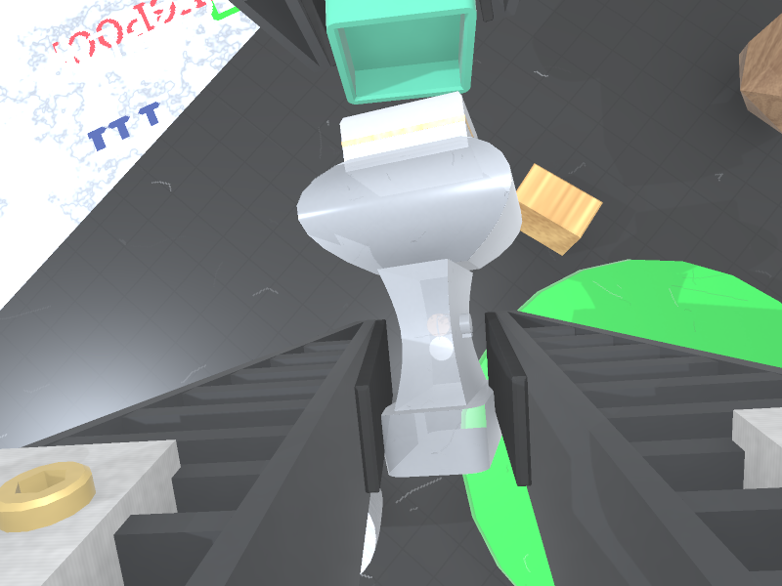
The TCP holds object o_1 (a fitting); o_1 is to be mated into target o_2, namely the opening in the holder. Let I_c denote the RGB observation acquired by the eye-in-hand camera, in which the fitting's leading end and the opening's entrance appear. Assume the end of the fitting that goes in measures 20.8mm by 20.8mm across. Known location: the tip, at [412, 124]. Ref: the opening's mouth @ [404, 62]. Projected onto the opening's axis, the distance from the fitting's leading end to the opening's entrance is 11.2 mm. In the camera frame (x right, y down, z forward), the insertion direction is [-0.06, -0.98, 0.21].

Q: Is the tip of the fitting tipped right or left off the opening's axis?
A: Left
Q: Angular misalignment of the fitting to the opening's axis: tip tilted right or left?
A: Left
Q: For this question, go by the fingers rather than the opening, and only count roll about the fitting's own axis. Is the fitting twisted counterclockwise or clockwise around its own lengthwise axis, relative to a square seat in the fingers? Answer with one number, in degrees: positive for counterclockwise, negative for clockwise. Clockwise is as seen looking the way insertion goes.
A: 11
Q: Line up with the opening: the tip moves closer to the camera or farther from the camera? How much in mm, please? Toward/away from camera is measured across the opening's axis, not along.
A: 2.3 mm closer
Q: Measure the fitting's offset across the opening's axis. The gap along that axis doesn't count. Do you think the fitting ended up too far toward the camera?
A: No
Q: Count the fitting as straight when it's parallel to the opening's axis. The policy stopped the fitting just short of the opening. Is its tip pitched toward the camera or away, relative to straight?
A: Its tip is pitched toward the camera.
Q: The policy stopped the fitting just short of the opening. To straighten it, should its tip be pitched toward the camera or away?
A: Its tip should be pitched away from the camera.
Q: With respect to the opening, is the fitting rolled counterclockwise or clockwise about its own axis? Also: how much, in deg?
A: 11° counterclockwise
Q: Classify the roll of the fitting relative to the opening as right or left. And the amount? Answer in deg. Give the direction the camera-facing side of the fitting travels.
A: 11° left
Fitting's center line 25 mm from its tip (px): [429, 259]
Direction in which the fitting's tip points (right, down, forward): [-0.12, -0.99, 0.07]
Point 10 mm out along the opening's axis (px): [408, 111]
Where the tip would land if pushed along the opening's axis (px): [408, 69]
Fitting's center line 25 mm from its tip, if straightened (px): [422, 256]
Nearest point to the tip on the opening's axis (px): [408, 118]
